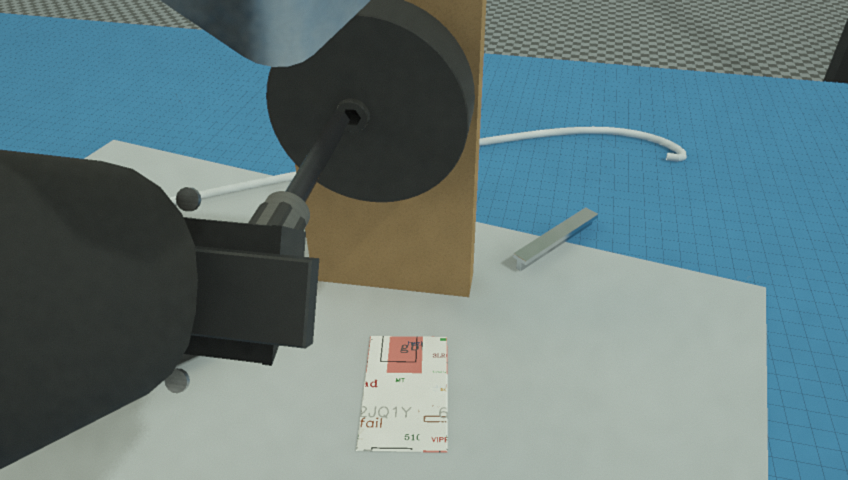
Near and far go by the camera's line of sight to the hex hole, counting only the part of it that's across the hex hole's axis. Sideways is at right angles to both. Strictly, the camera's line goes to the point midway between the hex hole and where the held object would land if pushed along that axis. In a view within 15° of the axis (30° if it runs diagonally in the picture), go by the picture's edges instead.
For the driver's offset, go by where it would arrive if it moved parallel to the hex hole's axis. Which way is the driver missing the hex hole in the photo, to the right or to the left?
It's missing it to the left.
